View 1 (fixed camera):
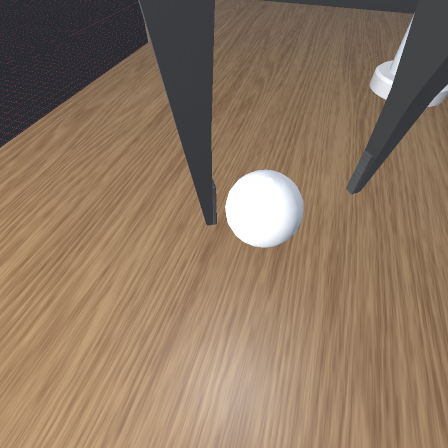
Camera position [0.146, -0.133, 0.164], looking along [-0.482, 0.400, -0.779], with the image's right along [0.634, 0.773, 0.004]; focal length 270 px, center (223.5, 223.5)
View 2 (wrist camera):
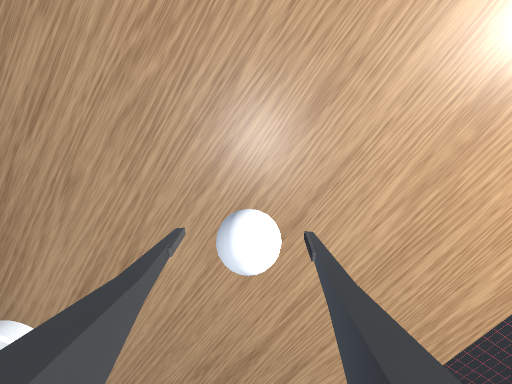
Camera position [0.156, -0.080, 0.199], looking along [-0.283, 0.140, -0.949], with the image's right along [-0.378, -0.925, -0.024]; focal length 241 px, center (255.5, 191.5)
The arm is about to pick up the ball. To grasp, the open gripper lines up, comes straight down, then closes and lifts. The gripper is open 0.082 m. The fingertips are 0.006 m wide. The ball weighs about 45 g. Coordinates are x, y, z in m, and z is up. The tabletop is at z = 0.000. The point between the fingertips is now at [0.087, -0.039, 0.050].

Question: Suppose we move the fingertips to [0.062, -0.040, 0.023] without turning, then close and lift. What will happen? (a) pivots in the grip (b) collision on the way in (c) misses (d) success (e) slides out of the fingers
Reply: d

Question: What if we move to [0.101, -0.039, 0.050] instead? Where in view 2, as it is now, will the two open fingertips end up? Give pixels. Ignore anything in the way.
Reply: [176, 214] and [297, 217]

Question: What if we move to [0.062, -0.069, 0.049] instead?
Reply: [239, 246] and [356, 249]

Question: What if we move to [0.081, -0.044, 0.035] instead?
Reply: [200, 226] and [308, 229]

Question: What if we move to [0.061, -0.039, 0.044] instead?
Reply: [203, 255] and [313, 259]

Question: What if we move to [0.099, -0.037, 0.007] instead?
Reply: [191, 196] and [288, 198]

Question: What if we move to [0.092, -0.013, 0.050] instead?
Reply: [149, 237] and [265, 240]

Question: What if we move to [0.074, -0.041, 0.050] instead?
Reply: [196, 246] and [313, 249]

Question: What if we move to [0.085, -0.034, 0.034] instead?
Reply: [186, 225] and [294, 228]
